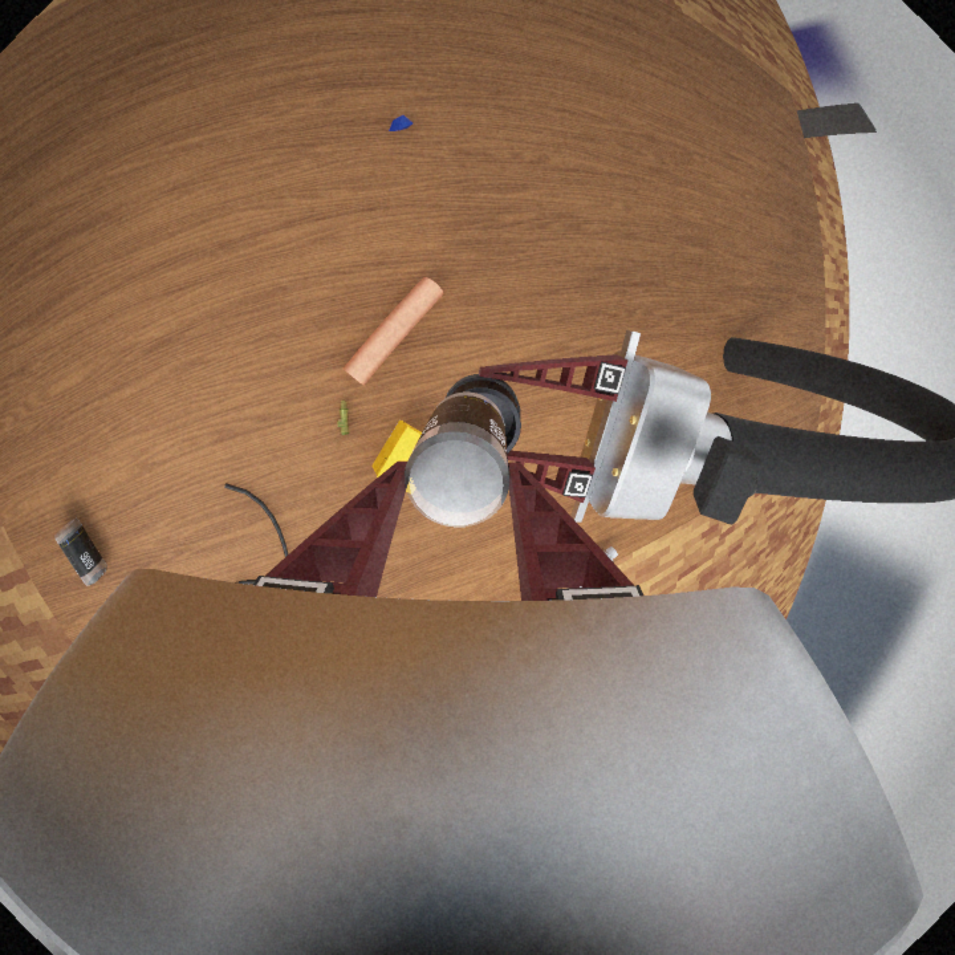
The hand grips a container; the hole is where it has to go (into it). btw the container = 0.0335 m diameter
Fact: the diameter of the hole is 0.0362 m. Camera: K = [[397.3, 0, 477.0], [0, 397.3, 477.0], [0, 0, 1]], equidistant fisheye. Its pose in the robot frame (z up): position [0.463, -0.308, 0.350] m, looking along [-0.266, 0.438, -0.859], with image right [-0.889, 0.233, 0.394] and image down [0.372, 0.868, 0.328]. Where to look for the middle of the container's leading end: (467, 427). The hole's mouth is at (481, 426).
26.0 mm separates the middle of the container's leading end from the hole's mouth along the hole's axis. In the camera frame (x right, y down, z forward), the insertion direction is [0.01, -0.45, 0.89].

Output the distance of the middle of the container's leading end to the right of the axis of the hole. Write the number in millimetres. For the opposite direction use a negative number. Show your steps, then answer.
Leading end at (467, 427), hole at (481, 426)
Gap along the axis ≈ 26.0 mm
Pushed straight in, it lands at (468, 410)
Its miss has a component of 12.9 px left
Scale that way ≈ 1.95 px/mm
Offset = 12.9 / 1.95 = 6.6 mm
=> -6.6
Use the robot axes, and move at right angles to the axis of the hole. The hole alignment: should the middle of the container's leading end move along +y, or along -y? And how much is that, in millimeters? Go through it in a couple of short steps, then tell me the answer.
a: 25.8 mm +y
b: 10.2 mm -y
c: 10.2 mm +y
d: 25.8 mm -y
Move right ≈ 6.6 mm, along [-0.87, 0.28, 0.40]
Move to the far side ≈ 8.7 mm, along [0.25, 0.96, -0.12]
y: 6.6 × 0.28 + 8.7 × 0.96 = 10.2 mm
=> c
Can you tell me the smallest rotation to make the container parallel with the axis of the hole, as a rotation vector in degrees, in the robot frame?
[-2, -1, 1]
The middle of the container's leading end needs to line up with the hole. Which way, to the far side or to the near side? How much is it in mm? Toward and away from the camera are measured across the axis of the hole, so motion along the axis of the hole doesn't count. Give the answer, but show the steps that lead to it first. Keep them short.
Leading end at (467, 427), hole at (481, 426)
Gap along the axis ≈ 26.0 mm
Pushed straight in, it lands at (468, 410)
Its miss has a component of 16.0 px to the near side
Scale that way ≈ 1.84 px/mm
Offset = 16.0 / 1.84 = 8.7 mm
=> Far side, 8.7 mm
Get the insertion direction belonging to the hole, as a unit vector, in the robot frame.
[-0.41, 0.00, -0.91]
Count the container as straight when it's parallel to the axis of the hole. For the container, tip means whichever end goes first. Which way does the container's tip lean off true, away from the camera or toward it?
Away
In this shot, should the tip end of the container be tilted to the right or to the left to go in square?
It should be tilted to the left.
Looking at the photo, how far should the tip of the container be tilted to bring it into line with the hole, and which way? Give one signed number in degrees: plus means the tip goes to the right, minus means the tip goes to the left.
-2°
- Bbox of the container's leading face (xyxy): [434, 395, 499, 457]
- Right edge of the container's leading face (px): (499, 429)
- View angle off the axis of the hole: 20°
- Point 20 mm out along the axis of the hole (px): (481, 441)
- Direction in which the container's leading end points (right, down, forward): [0.04, -0.42, 0.91]
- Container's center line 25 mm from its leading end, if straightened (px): (465, 448)
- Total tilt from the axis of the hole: 3°
